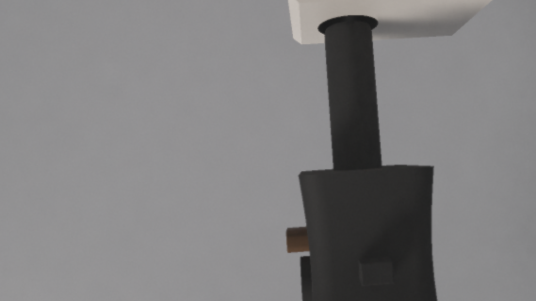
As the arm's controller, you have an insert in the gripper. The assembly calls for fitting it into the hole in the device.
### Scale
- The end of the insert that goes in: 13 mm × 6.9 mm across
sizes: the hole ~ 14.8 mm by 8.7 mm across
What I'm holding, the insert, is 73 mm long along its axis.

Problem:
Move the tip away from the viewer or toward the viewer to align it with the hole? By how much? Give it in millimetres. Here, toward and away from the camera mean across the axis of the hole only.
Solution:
1 mm toward
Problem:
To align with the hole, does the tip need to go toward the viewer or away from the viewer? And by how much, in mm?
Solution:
1 mm toward
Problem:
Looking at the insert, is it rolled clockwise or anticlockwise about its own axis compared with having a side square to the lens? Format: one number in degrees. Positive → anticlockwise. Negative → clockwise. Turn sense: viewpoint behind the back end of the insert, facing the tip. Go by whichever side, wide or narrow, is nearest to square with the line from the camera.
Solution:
-4
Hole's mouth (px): (347, 26)
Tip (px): (347, 30)
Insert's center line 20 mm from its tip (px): (357, 168)
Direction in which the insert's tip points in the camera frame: [-0.07, -0.99, 0.11]
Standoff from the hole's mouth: 0 mm
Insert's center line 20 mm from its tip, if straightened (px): (357, 168)
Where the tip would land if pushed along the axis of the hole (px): (347, 27)
